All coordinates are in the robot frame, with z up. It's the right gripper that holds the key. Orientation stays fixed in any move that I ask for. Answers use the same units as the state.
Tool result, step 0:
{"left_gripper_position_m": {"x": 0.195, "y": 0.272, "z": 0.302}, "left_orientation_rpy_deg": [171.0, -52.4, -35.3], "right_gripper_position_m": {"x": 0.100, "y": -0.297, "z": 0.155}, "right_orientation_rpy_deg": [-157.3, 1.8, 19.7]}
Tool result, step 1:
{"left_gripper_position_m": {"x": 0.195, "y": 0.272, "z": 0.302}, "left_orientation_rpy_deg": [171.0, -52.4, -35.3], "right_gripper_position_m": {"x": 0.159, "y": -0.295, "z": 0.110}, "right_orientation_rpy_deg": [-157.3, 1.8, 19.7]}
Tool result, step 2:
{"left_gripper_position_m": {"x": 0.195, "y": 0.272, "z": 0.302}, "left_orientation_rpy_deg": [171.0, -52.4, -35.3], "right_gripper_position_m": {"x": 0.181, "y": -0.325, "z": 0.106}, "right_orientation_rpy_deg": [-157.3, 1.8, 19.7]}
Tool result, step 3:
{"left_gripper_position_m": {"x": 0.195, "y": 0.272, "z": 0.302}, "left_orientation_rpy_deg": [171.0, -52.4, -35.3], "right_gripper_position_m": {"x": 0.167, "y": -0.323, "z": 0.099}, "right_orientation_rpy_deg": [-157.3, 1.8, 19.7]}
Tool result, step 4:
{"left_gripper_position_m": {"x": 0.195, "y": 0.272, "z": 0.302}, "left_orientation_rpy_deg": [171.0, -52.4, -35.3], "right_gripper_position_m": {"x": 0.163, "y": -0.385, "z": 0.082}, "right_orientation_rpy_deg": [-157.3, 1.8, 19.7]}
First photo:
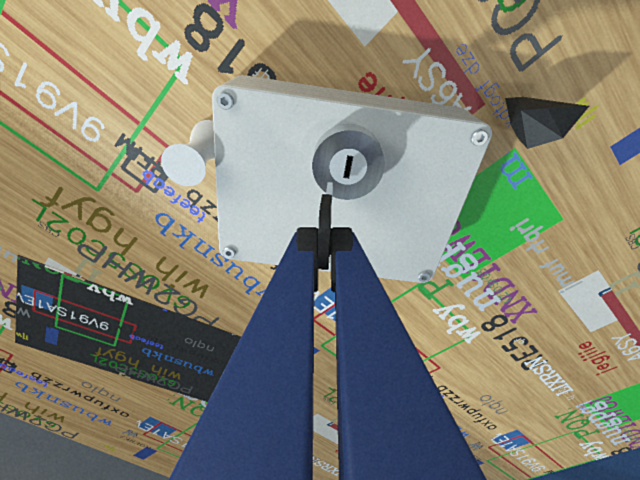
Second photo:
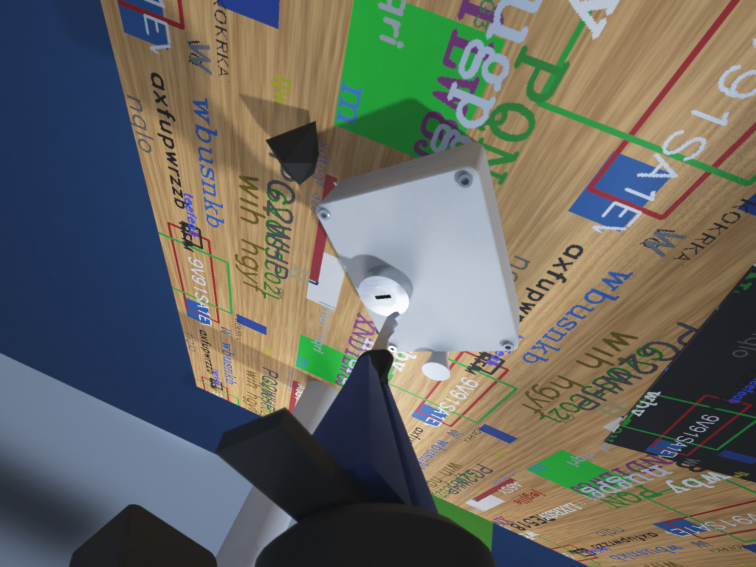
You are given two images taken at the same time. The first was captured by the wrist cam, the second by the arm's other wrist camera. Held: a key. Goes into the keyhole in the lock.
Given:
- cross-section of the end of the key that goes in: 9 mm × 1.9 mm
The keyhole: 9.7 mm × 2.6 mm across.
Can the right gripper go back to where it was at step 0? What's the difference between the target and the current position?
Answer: {"x": -0.063, "y": 0.088, "z": 0.073}
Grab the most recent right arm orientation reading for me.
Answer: [-157.3, 1.8, 19.7]
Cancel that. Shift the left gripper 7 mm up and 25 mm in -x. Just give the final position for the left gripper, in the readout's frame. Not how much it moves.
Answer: {"x": 0.170, "y": 0.272, "z": 0.309}
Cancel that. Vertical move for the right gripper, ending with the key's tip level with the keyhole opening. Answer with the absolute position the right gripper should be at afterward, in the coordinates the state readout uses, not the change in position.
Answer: {"x": 0.163, "y": -0.385, "z": 0.075}
